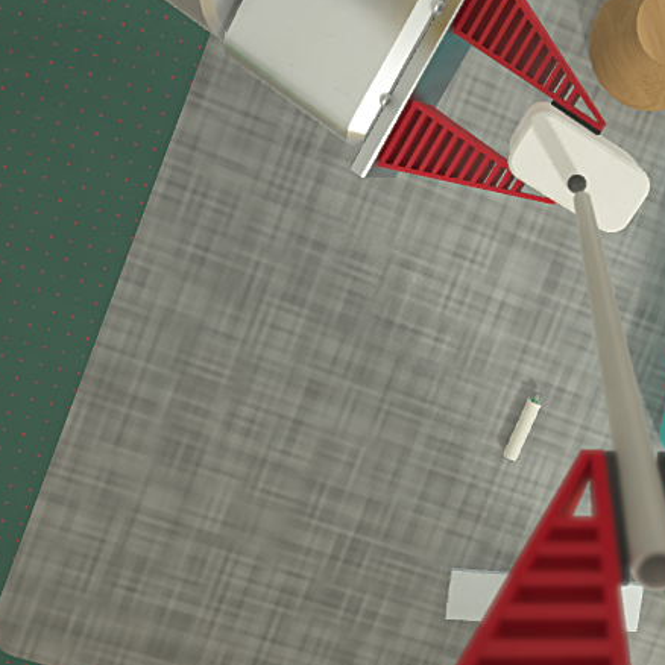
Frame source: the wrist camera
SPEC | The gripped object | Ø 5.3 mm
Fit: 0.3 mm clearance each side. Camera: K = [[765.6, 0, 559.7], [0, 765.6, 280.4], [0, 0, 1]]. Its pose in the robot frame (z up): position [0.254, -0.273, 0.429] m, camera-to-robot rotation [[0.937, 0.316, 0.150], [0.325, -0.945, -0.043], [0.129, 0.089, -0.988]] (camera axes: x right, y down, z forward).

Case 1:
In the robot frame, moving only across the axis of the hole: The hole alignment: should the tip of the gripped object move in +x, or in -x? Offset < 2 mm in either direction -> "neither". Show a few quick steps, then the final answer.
Move right ≈ -1.2 mm, along [0.94, 0.34, 0.08]
Move down in the image ≈ -3.8 mm, along [0.35, -0.91, -0.23]
x: -1.2 × 0.94 + -3.8 × 0.35 = -2.5 mm
Answer: -x
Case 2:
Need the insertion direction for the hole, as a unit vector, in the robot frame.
[0.00, 0.24, -0.97]
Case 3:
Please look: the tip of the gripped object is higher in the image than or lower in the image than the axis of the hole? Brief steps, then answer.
Leading end at (582, 199), hole at (577, 184)
Gap along the axis ≈ 4.4 mm
Pushed straight in, it lands at (581, 196)
Its miss has a component of 12.6 px down in the image
Scale that way ≈ 3.31 px/mm
Offset = 12.6 / 3.31 = 3.8 mm
Answer: Lower
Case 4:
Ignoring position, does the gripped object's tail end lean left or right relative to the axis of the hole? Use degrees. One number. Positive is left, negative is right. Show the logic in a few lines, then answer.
Leading end at (582, 199)
50 mm back along its center line: (593, 256)
If it were straight, that would be at (598, 245)
The difference has a component of 4.4 px left
At about 4.3 px/mm, that's 4.4 / 4.3 = 1.0 mm
Its tail end leans asin(1.0 / 50) = 1° that way, so its leading end points right
Answer: 1
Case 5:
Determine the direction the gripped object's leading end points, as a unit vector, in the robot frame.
[0.00, 0.29, -0.96]
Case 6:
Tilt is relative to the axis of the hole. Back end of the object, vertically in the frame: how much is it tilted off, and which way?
3°, down
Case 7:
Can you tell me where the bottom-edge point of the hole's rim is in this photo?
(576, 193)
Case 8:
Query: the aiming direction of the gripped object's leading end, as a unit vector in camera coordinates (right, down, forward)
[-0.03, -0.36, 0.93]
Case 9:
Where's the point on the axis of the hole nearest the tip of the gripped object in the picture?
(578, 187)
